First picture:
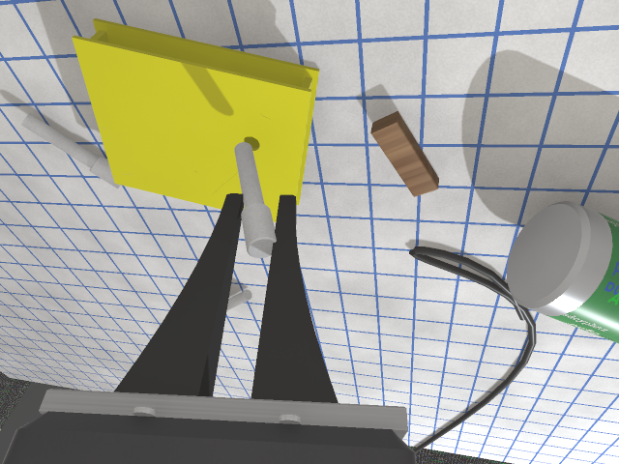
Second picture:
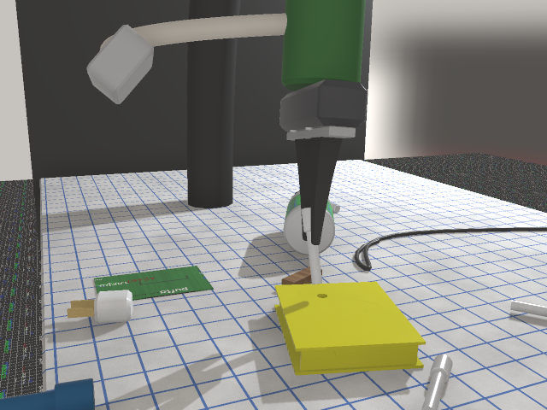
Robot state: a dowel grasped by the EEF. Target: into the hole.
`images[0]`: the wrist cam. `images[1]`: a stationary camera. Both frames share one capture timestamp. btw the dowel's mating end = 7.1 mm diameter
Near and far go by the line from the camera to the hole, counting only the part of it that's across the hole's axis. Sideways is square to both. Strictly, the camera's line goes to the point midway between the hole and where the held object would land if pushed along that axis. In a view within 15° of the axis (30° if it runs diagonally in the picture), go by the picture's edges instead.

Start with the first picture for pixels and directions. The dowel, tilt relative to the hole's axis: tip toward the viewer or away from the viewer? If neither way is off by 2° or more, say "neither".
Away
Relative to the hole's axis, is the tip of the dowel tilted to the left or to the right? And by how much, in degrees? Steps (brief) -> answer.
Tip at (243,149)
50 mm back along its center line: (261,242)
If it were straight, that would be at (196,244)
The difference has a component of 57.1 px to the right
At about 3.11 px/mm, that's 57.1 / 3.11 = 18.4 mm
Its tail end leans asin(18.4 / 50) = 22° that way, so its tip points to the left
Answer: 22° left
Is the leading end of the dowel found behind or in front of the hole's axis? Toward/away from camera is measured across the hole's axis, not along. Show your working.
The first picture: tip at (243,149), hole at (251,143)
The second picture: tip at (317,283), hole at (322,295)
Let g be the gap along the axis, d the offset away from the first picture's camera, and s the offset to the right in the first picture
s ≈ -1.8 mm
In the first picture it looks 3.5 mm out along the axis: 0.67 g + 0.74 d + 0.01 s = 3.5
In the second picture it looks 7.8 mm out along the axis: 0.92 g - 0.04 d + 0.39 s = 7.8
Solving: g = 9.1 mm, d = -3.5 mm
Answer: In front
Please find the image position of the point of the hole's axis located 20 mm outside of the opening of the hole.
(236,174)
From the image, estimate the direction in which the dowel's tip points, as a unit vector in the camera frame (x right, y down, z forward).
[-0.22, -0.73, 0.65]
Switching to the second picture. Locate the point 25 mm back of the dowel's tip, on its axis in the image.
(313,247)
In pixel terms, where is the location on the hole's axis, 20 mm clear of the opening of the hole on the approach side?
(323,268)
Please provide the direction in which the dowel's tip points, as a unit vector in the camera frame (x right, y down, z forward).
[0.10, 0.98, -0.17]
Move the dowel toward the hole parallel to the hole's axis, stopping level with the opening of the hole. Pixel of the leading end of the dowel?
(316,296)
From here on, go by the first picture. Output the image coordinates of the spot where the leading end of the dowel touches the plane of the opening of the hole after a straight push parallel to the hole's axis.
(250,135)
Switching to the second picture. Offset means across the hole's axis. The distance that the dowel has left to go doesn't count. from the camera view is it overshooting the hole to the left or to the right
to the left
